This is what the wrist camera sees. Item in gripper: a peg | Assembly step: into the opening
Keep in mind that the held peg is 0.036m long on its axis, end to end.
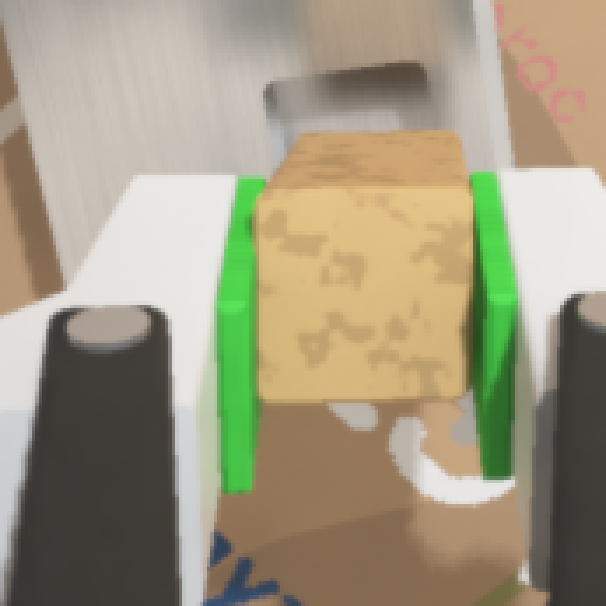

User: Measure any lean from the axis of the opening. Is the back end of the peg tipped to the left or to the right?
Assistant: left
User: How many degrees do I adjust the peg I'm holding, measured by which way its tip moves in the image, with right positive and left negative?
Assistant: -2°
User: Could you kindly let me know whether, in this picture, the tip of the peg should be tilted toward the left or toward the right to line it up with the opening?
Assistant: The tip should be tilted toward the left.
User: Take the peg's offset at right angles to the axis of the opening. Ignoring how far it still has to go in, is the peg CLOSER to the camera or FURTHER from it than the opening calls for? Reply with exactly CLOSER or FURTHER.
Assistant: FURTHER
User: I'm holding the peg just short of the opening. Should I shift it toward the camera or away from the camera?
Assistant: I should shift it toward the camera.
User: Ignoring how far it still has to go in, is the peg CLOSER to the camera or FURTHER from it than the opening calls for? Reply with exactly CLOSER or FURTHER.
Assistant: FURTHER
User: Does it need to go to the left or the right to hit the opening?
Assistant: left
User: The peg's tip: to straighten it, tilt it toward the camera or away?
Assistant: Toward, by 18°.
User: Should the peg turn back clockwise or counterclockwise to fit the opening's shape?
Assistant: counterclockwise
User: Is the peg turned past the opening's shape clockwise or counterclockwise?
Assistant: clockwise
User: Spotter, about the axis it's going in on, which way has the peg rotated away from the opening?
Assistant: Clockwise
